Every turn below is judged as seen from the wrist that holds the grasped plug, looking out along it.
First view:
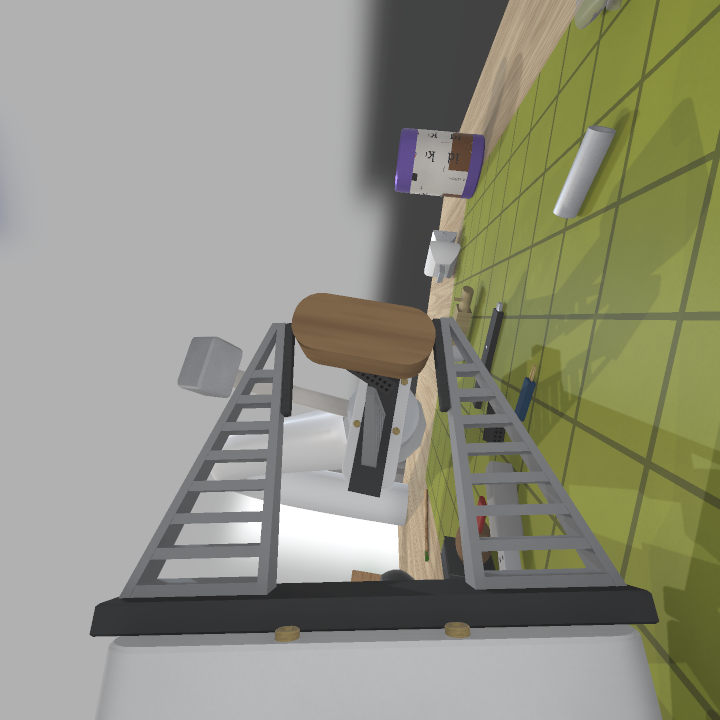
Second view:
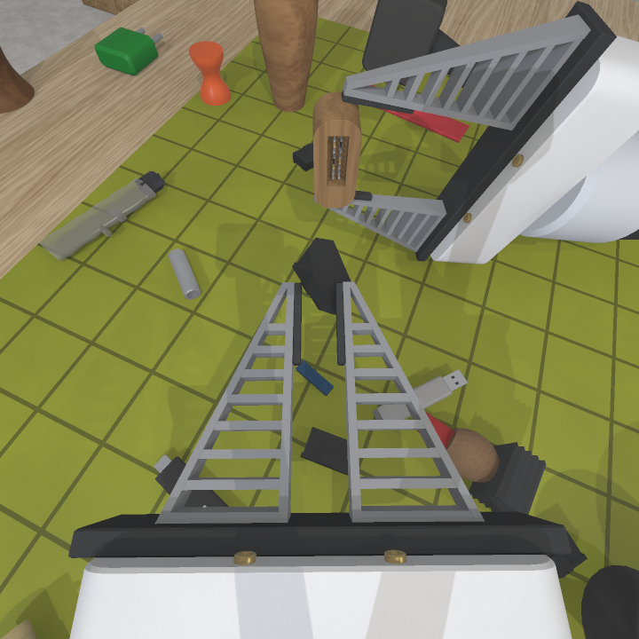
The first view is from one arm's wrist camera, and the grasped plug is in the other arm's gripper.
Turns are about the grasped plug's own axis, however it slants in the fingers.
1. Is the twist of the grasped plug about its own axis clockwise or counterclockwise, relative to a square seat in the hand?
counterclockwise
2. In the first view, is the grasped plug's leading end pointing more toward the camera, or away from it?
toward
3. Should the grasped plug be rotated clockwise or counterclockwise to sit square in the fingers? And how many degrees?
23.9° clockwise
